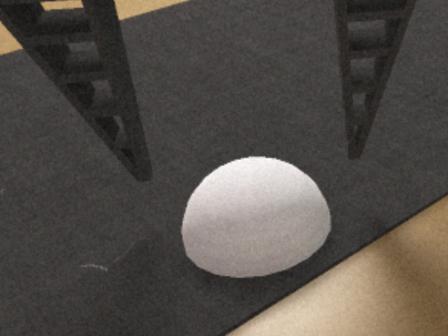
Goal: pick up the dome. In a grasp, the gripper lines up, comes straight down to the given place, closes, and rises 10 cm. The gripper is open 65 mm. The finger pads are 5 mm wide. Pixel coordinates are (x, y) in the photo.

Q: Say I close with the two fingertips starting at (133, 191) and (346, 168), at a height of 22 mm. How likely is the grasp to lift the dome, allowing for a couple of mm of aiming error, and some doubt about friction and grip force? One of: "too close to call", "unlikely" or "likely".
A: unlikely
